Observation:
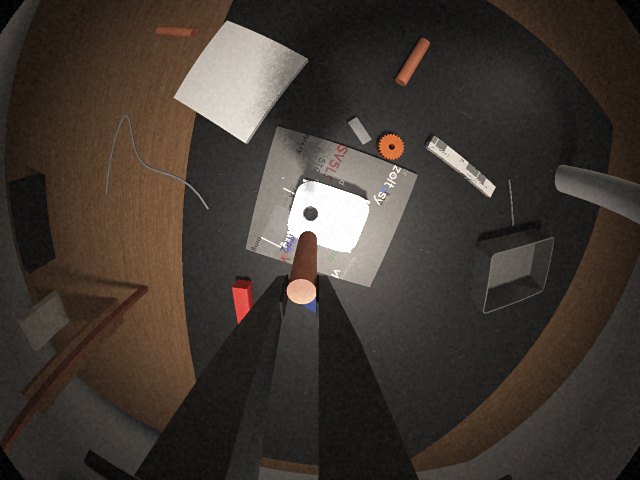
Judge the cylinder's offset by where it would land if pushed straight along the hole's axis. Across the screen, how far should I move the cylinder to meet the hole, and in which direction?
4.7 mm to the left

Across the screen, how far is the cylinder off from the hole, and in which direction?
4.7 mm to the right

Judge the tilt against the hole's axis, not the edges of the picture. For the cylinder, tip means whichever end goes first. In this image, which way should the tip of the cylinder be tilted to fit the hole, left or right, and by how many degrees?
Right, 2 degrees

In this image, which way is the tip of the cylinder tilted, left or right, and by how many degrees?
Left, 2 degrees

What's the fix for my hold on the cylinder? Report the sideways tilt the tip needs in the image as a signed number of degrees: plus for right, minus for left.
2°
